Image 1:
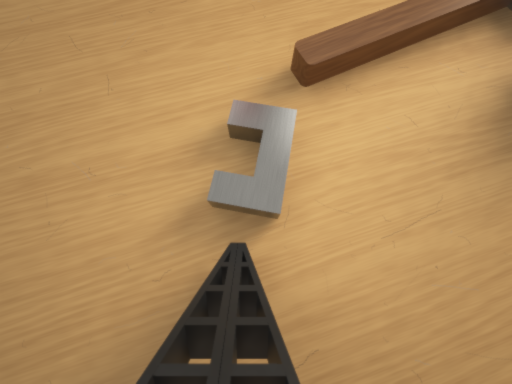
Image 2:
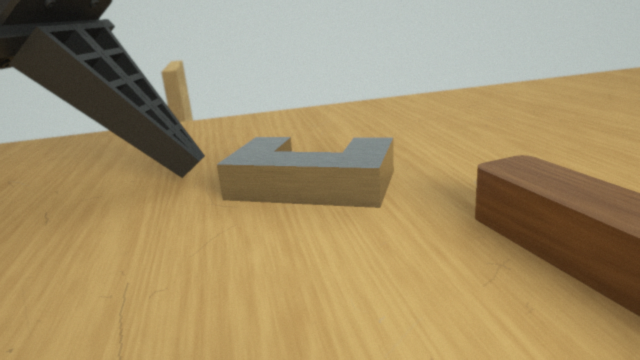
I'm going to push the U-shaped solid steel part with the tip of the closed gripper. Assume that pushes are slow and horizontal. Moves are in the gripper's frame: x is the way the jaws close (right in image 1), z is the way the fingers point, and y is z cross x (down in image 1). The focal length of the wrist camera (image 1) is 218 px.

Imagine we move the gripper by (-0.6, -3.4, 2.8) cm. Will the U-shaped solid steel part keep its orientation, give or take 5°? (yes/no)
no

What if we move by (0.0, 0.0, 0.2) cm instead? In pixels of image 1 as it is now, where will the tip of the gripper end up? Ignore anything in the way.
(238, 250)
